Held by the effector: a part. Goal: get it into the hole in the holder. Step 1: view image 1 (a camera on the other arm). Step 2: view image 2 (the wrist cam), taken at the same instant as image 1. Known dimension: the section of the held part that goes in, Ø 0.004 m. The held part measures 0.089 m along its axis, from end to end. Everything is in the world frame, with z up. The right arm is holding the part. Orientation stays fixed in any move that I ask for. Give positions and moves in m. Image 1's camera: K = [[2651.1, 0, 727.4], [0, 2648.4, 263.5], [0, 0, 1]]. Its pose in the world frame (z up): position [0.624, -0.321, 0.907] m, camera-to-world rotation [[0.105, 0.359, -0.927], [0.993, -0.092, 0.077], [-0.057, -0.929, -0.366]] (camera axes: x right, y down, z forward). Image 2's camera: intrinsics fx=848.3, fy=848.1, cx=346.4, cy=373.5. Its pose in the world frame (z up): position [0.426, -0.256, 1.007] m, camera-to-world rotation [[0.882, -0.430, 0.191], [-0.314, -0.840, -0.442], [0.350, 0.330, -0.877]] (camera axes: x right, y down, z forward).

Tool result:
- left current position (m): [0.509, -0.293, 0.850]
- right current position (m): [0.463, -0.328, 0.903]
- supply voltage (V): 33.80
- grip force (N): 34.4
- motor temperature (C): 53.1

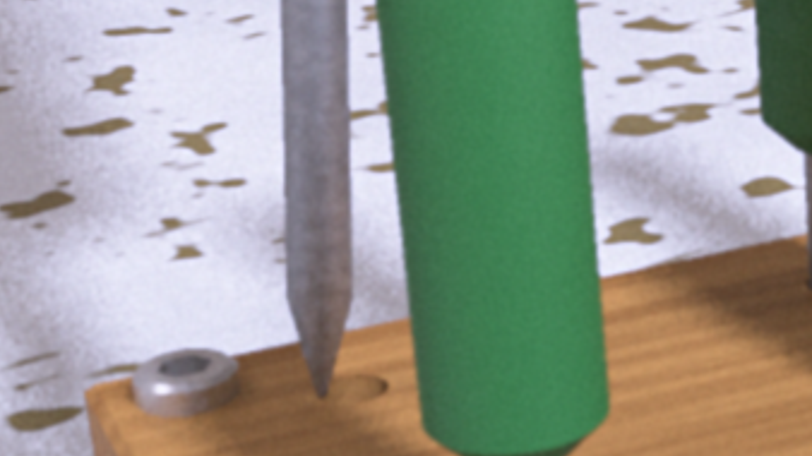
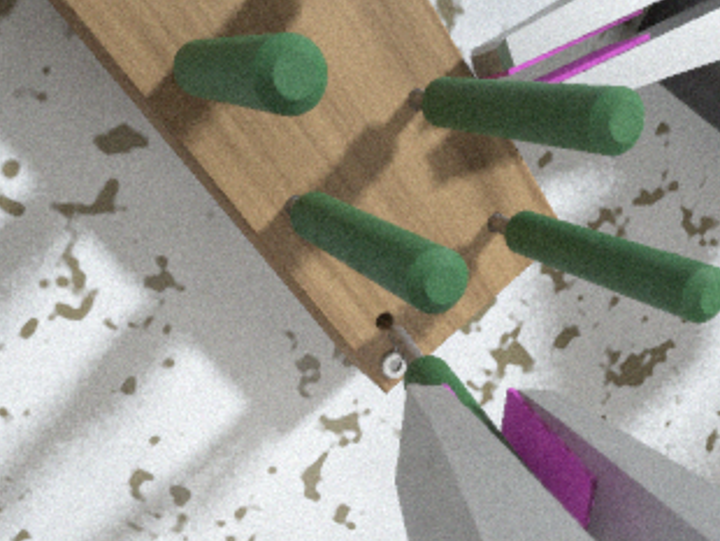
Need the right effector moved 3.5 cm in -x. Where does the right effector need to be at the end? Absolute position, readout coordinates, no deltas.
[0.428, -0.328, 0.903]
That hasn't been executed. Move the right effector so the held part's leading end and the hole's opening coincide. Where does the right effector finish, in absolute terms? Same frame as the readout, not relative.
[0.462, -0.326, 0.903]
